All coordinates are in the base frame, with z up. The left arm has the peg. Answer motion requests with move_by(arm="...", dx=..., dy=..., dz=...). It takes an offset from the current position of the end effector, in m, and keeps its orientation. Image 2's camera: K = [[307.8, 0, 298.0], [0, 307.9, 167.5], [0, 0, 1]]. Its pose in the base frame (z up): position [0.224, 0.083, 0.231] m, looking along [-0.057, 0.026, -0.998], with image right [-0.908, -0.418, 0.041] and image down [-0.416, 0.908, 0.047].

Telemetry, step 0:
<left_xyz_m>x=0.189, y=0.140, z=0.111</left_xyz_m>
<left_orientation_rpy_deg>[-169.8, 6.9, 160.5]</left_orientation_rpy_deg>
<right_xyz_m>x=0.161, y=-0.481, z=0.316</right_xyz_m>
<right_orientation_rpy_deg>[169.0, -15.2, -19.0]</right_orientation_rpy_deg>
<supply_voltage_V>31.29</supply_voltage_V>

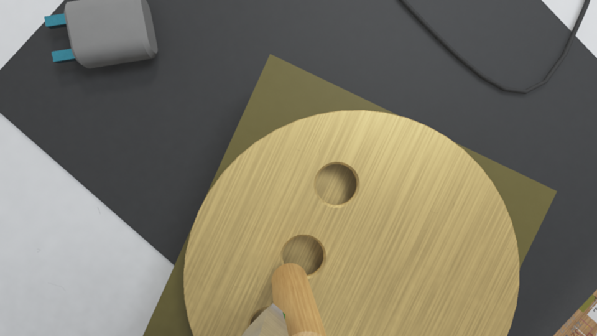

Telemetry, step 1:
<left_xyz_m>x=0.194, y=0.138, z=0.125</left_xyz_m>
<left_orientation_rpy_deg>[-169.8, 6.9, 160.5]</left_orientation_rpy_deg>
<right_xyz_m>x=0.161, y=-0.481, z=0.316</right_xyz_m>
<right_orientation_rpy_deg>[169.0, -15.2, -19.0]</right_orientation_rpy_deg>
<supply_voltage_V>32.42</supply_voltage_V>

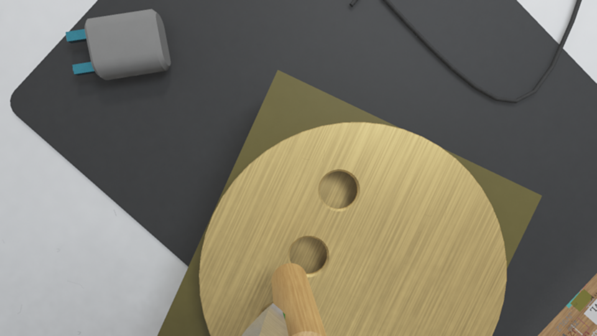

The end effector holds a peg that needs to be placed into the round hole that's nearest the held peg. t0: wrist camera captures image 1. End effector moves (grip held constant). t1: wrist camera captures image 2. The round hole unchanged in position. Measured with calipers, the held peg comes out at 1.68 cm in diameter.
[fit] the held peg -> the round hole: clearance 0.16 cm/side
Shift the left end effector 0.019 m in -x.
move_by(arm="left", dx=-0.019, dy=0.000, dz=0.000)
